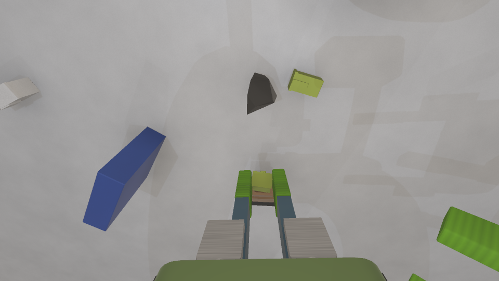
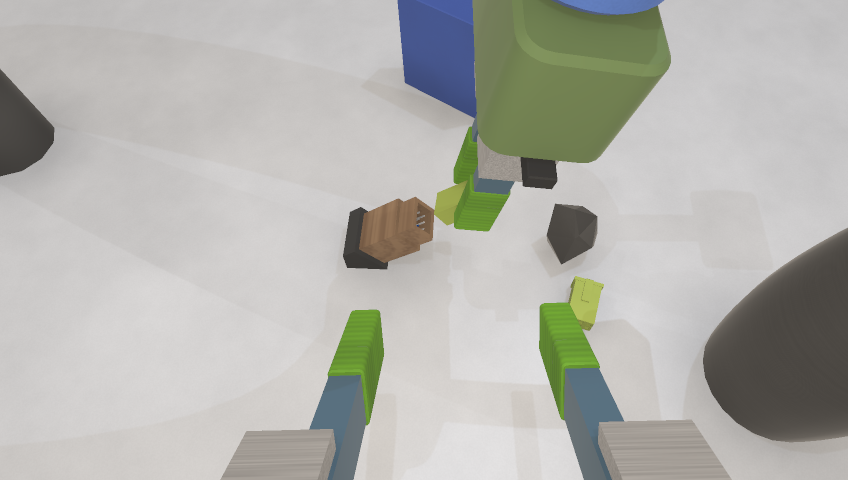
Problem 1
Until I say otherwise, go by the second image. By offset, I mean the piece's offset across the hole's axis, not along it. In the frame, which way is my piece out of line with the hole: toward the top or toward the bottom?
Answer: top

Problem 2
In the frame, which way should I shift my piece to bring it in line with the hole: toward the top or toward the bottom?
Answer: bottom

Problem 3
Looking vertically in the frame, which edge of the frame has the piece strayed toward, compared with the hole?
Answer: The top edge

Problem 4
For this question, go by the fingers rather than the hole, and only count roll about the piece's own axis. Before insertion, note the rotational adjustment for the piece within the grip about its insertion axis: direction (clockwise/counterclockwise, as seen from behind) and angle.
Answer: Counterclockwise, 11°

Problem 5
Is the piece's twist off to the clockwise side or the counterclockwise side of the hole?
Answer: clockwise

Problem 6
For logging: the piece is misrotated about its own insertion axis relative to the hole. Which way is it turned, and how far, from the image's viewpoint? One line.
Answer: clockwise 7 degrees

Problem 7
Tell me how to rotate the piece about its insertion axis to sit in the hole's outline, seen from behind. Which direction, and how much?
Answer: Counterclockwise, 7 degrees
